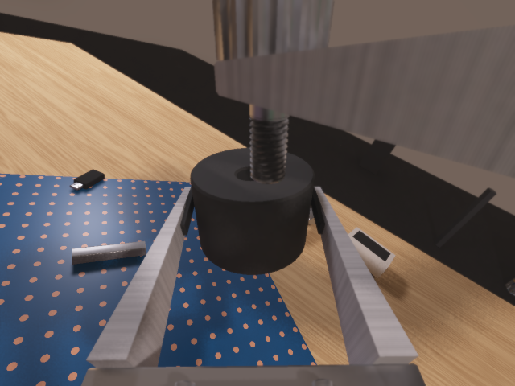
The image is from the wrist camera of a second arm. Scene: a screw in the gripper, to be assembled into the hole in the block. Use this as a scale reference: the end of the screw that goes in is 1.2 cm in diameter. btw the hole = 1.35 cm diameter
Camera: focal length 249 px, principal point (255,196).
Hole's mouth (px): (250,173)
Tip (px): (267,176)
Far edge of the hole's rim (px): (250,167)
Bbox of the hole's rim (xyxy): [236, 167, 264, 180]
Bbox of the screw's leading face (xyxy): [251, 168, 284, 184]
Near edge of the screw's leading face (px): (268,184)
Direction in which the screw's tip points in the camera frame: [0.00, 0.84, 0.54]
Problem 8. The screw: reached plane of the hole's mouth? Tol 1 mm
No
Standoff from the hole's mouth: 15.0 mm
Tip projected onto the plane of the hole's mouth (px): (266,212)
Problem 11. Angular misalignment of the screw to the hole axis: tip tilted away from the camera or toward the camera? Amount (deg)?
Away, 0.3°
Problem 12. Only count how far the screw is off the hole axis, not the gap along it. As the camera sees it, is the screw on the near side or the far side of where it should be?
the near side
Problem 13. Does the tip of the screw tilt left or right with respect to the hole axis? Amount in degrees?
Right, 0.1°
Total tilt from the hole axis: 0.3°
